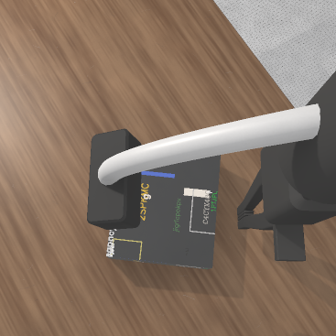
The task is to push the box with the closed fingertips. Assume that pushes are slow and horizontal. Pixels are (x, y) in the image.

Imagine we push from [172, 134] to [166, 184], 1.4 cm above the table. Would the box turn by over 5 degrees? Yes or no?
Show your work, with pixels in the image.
In the image, it goes mostly down.
The center of mass is at [164, 206].
The push's line passes through the center of mass.
Pushing down, through the center of mass, slides it with almost no turn.
Answer: No
